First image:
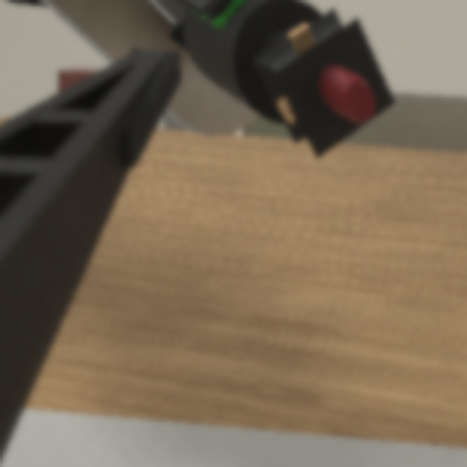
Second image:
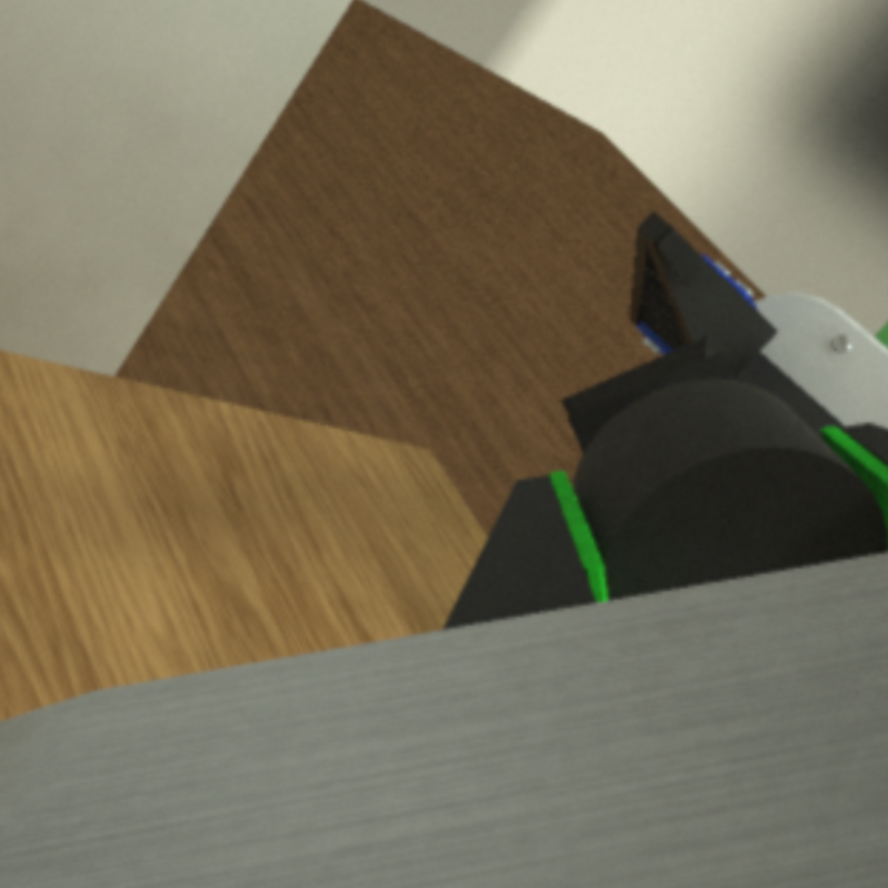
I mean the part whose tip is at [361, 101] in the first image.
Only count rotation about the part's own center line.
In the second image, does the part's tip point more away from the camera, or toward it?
away
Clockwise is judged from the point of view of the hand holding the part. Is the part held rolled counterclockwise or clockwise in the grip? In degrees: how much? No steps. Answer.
counterclockwise, 16 deg
